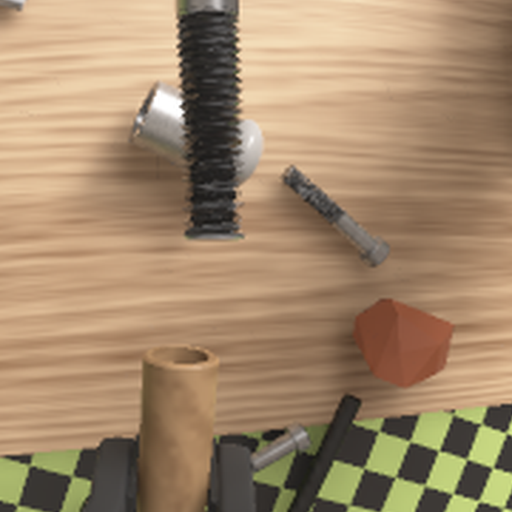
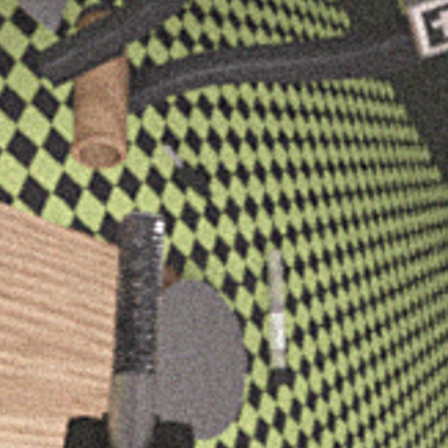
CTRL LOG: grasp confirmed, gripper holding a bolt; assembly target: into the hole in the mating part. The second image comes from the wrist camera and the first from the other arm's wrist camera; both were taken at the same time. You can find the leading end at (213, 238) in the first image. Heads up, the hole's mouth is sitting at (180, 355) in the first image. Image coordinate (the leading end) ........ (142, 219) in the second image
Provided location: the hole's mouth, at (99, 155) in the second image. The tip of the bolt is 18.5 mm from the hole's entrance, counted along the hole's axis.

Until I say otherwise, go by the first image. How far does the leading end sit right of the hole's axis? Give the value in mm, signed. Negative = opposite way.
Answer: +3
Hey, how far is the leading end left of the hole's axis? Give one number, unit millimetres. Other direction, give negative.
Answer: -3
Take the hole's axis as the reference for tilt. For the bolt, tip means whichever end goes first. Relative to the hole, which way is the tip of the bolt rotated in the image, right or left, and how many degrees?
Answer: Right, 4 degrees
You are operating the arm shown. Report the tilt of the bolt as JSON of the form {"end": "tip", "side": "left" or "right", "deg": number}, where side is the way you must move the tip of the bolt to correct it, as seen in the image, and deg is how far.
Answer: {"end": "tip", "side": "left", "deg": 4}
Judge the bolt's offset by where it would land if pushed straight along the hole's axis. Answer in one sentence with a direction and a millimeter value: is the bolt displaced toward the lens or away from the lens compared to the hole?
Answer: It is displaced 11 mm toward the lens.
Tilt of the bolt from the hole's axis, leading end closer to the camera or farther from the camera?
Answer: Closer
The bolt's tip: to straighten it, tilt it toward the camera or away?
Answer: Away, by 5°.
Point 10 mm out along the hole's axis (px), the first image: (184, 286)
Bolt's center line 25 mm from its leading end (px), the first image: (208, 37)
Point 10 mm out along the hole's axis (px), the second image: (98, 200)
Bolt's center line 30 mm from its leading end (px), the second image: (132, 392)
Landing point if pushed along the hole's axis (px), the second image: (142, 131)
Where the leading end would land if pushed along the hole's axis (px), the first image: (204, 381)
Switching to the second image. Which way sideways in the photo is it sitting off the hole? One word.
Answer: right
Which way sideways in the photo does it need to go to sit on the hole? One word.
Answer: left
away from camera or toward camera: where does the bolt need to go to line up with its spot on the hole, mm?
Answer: away from camera, 8 mm
